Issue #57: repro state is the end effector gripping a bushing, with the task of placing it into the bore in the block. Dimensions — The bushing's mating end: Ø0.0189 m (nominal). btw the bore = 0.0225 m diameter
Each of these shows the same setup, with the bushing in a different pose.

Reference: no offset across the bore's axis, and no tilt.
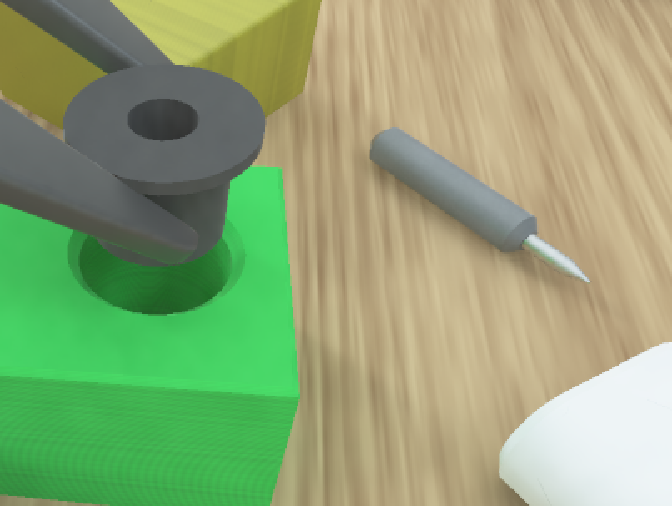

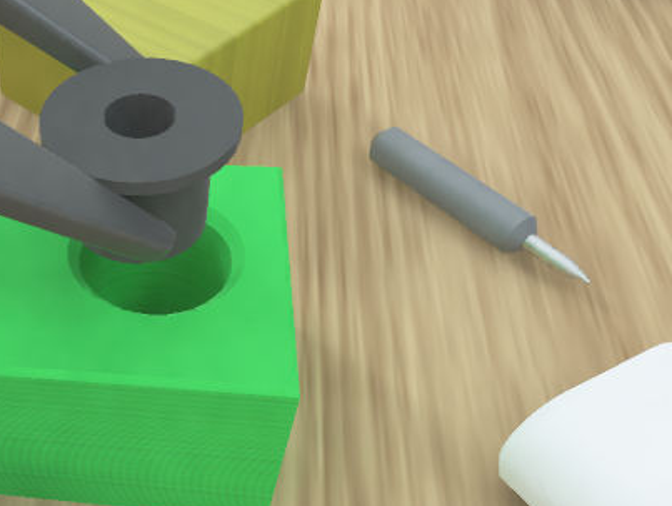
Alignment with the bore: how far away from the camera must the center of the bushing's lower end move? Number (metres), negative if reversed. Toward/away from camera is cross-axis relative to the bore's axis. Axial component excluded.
+0.001
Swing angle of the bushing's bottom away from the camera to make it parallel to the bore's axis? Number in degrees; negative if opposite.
-2
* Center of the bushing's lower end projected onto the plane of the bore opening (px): (137,253)
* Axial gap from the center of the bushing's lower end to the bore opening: 0.007 m

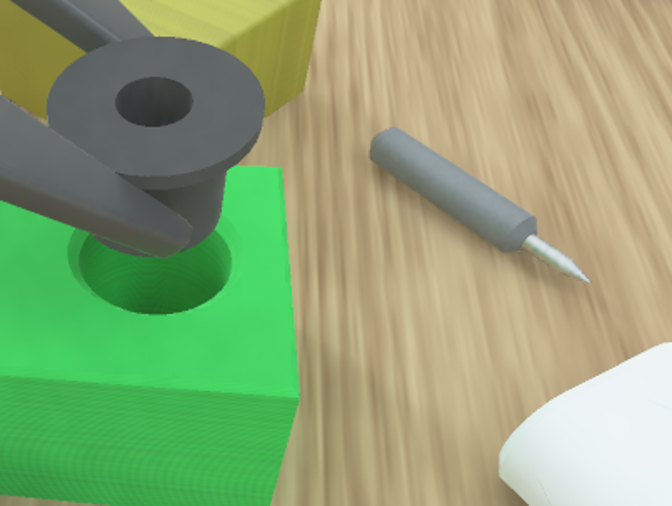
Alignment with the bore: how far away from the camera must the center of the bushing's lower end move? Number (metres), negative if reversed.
+0.004
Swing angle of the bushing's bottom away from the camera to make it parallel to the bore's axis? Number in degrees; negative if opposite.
-5
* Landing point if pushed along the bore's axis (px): (146,270)
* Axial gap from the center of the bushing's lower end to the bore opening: 0.013 m

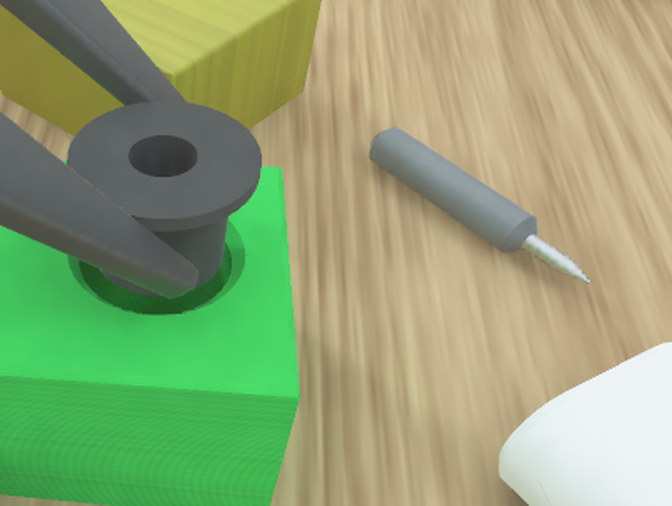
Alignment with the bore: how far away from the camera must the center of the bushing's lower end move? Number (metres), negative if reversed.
0.000
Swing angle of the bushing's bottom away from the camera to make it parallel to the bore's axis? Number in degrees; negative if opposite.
0
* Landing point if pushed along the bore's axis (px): (157,251)
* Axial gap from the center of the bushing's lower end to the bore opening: 0.000 m

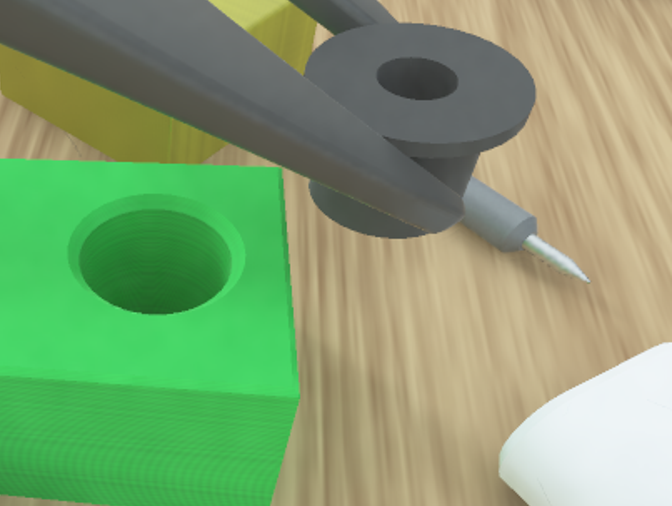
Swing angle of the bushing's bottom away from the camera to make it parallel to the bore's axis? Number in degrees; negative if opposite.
0
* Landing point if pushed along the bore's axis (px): (363,252)
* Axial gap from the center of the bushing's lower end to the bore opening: 0.011 m

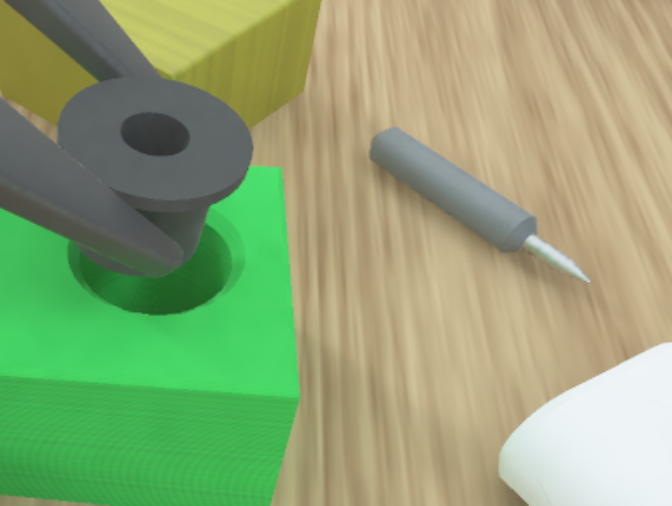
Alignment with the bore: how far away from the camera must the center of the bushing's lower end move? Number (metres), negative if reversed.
0.000
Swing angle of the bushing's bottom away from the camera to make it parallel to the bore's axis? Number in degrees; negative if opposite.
-1
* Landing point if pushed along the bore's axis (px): (133,247)
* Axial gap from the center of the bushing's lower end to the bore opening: 0.004 m

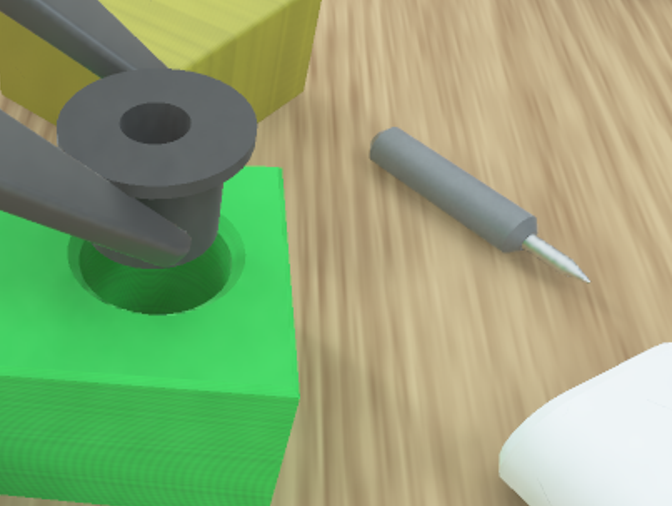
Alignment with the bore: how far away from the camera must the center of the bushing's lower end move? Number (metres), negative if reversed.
0.000
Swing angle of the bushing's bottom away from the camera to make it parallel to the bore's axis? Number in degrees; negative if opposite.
0
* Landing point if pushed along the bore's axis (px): (149,249)
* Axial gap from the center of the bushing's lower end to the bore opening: 0.005 m

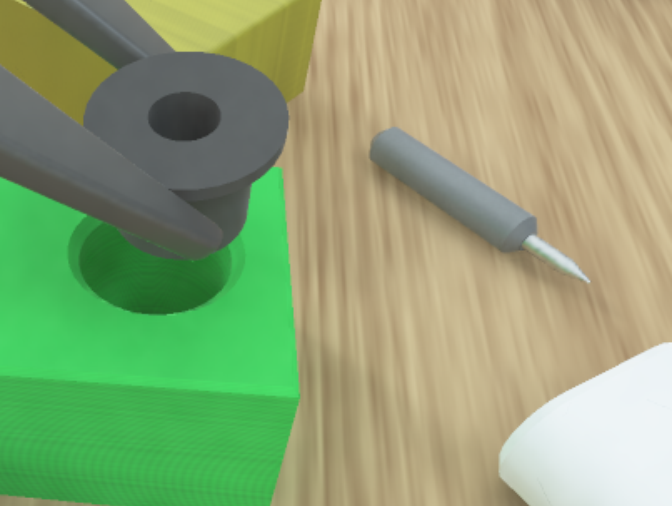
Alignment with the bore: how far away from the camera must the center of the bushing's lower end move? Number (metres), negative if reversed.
-0.002
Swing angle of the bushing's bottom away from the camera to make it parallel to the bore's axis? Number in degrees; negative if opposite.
-7
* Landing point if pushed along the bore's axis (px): (176,243)
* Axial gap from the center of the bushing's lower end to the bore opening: 0.007 m
